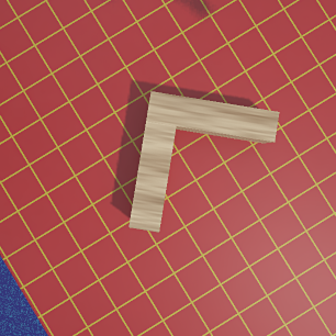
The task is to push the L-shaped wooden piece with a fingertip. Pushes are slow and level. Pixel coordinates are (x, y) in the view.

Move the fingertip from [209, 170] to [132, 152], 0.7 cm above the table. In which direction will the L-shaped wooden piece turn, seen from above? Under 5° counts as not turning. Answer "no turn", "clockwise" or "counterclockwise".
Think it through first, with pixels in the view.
In the view, it goes mostly left.
The center of mass is at [184, 144].
The push's line passes below the center of mass.
Pushing left, below the center of mass, turns it clockwise.
Answer: clockwise
